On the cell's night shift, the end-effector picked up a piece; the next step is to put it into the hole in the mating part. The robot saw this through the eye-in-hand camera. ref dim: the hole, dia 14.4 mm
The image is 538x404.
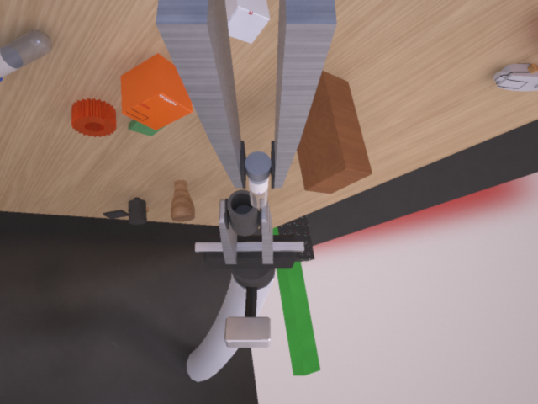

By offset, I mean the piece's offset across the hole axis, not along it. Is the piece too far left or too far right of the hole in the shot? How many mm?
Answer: Right, 10.7 mm
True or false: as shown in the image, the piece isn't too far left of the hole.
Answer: True
